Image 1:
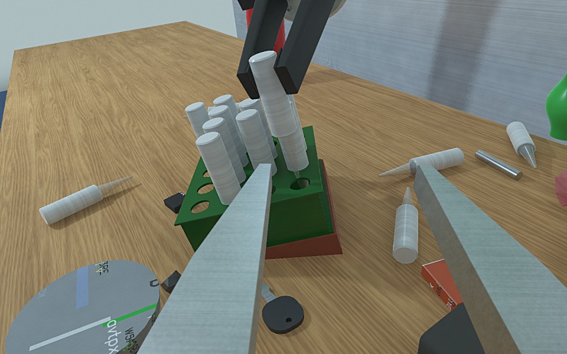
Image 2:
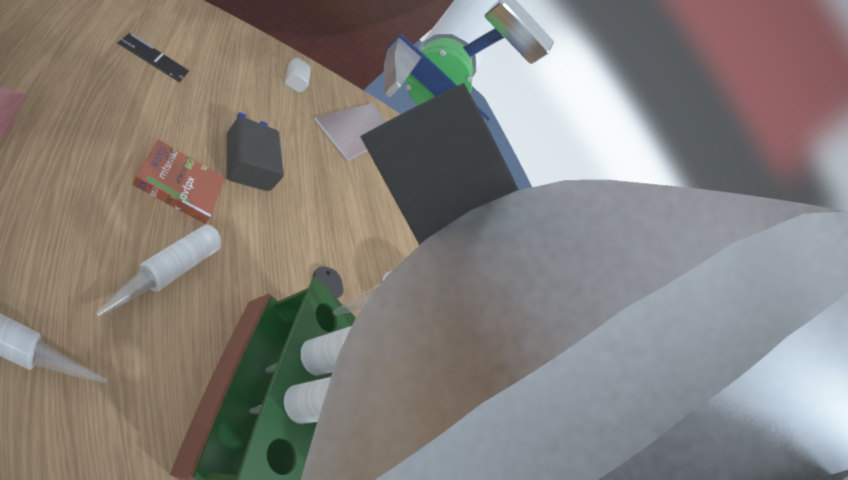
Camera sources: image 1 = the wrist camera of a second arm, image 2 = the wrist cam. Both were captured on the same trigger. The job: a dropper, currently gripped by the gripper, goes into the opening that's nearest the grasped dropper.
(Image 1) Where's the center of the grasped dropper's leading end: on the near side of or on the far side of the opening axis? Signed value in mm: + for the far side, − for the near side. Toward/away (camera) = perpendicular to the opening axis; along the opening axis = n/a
-1.0
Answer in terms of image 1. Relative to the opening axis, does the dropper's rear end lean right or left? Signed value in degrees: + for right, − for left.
-0.1
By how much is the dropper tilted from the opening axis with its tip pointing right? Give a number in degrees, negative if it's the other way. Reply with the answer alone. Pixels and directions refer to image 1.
0.1
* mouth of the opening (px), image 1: [299, 183]
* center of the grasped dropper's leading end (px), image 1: [298, 177]
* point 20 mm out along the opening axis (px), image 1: [292, 160]
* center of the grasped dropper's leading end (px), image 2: [334, 312]
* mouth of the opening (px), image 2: [326, 317]
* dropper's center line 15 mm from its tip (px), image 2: [356, 304]
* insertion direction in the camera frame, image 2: [-0.84, 0.37, 0.40]
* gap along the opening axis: 6.0 mm
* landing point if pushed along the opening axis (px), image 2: [326, 315]
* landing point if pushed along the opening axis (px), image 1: [300, 184]
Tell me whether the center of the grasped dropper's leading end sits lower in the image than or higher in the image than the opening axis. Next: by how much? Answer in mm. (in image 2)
higher, 0.9 mm
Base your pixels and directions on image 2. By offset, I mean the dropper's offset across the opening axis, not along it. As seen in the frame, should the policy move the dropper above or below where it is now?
Below
